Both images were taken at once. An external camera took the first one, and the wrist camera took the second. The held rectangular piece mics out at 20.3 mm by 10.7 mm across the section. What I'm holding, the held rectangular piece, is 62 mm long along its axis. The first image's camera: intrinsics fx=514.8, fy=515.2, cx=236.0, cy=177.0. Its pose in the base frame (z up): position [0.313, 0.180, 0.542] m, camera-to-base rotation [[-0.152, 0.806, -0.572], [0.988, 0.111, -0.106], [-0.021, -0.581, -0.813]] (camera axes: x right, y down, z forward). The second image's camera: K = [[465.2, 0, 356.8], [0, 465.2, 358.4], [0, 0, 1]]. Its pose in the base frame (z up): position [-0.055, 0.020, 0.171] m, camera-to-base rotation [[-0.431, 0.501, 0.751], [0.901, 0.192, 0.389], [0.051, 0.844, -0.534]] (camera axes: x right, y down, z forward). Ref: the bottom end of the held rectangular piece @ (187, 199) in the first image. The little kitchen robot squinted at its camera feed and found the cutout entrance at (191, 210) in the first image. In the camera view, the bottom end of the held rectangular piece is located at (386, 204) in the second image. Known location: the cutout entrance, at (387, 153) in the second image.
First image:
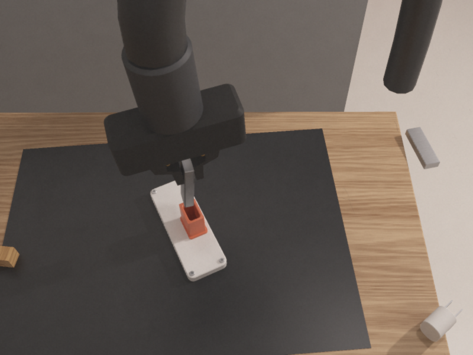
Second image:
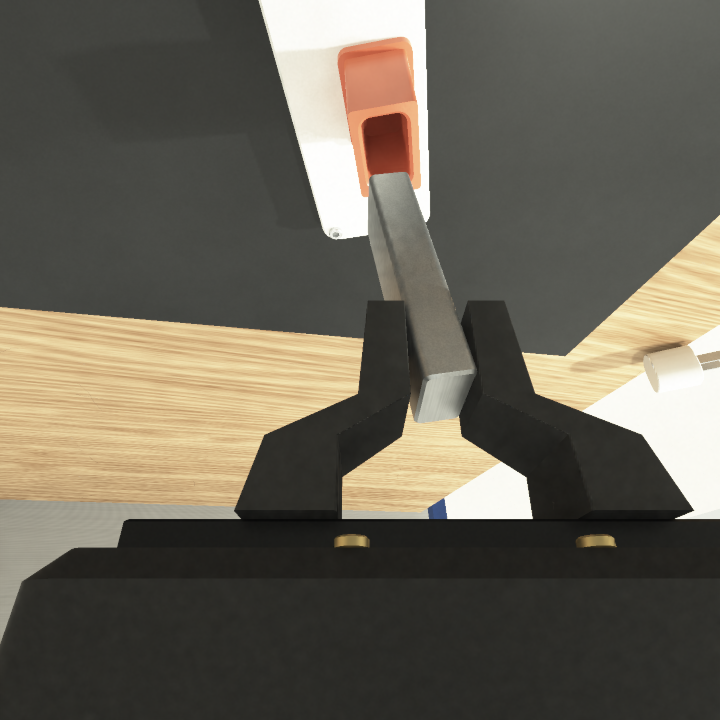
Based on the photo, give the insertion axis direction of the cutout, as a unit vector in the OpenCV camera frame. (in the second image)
[-0.05, -0.84, 0.53]
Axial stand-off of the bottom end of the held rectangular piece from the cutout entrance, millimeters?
23.7 mm
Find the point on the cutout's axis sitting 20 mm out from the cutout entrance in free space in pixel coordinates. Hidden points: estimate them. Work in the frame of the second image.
(393, 196)
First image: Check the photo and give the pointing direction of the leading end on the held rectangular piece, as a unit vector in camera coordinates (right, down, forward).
[-0.07, 0.62, 0.78]
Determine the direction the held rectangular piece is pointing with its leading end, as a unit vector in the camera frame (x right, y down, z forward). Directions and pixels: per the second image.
[-0.16, -0.83, 0.54]
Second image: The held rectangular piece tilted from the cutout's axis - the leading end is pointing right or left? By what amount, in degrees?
left, 6°
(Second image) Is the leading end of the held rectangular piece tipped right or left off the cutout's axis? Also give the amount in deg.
left, 6°
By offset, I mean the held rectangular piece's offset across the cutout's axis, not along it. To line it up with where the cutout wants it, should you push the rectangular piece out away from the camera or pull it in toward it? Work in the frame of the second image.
Push out
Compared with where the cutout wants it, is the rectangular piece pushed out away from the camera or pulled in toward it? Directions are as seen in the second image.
Pulled in
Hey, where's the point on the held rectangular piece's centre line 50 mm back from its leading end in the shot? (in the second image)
(430, 352)
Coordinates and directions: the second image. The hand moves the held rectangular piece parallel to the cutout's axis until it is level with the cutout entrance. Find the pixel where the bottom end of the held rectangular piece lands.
(380, 152)
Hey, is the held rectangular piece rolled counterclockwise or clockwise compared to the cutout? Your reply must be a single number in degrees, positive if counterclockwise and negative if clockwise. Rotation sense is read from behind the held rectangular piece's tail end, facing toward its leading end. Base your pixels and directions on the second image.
-9
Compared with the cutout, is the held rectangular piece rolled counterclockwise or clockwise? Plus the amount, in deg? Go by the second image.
clockwise, 9°
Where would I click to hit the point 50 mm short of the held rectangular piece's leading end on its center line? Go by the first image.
(187, 171)
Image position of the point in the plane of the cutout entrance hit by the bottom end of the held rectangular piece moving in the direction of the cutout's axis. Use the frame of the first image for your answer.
(189, 210)
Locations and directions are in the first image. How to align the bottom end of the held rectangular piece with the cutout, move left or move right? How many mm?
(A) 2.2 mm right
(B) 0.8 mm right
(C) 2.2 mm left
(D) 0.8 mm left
A
